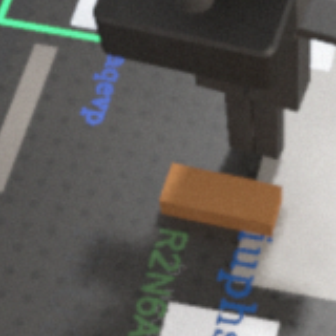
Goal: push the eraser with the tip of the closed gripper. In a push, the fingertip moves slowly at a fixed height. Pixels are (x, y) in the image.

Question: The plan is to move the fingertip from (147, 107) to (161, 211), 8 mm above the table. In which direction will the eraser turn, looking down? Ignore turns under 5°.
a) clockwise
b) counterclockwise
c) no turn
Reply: b
